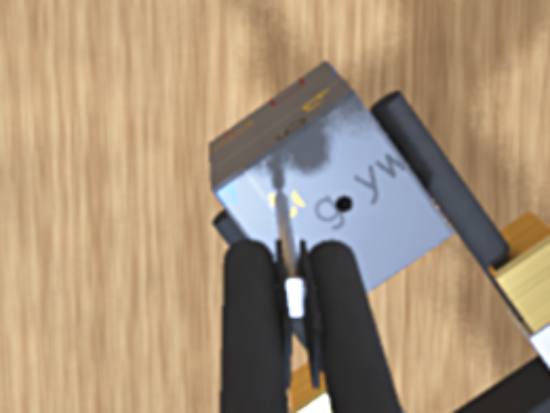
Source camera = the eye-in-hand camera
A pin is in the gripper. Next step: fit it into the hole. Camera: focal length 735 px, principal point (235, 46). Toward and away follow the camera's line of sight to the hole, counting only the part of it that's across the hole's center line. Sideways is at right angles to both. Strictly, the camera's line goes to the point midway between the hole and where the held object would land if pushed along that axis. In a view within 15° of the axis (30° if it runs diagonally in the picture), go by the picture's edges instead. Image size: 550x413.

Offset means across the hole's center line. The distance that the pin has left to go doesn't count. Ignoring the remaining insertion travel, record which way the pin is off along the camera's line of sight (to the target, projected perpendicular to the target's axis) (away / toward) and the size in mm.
Toward, 8.9 mm

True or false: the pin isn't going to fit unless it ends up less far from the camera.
False

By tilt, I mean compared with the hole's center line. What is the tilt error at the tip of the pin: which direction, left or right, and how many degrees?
Right, 4°

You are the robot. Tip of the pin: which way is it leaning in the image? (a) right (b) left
a

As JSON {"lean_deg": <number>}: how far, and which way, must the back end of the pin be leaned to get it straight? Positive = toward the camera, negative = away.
{"lean_deg": 3}

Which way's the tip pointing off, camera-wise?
Toward the camera.

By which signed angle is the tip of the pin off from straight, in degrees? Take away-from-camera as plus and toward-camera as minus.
-3°

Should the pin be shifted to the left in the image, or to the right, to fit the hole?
It should be shifted to the right.
